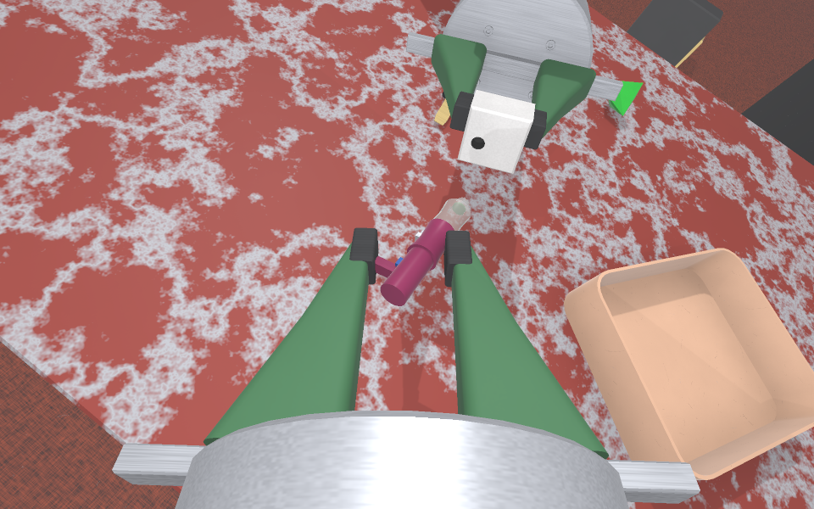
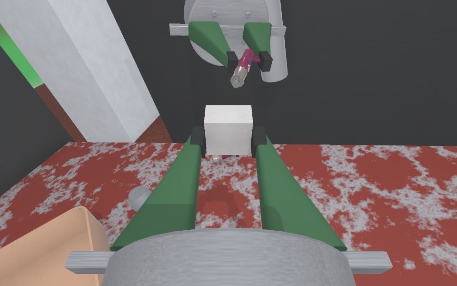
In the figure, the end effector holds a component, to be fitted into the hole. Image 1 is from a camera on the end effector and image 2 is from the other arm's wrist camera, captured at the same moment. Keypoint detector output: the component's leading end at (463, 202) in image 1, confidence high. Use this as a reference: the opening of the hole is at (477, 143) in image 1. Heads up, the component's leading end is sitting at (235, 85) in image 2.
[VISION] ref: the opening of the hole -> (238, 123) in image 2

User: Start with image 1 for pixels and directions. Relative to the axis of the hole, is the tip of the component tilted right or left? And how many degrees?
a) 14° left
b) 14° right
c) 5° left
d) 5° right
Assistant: b

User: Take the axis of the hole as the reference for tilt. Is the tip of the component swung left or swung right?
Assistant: It's swung right.
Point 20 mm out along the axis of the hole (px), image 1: (470, 168)
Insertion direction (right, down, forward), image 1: [0.26, -0.69, 0.67]
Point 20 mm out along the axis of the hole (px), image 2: (237, 103)
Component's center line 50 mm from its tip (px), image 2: (248, 53)
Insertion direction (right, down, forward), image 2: [0.00, 0.74, -0.67]
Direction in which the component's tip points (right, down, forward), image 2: [-0.25, 0.71, -0.65]
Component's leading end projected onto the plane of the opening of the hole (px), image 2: (236, 124)
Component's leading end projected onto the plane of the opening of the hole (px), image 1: (479, 144)

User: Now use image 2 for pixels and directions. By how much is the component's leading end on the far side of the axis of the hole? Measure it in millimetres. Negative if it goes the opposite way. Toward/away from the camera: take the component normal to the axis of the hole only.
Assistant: 0.2

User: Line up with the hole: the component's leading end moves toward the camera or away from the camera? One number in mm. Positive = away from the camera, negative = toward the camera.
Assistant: -0.2
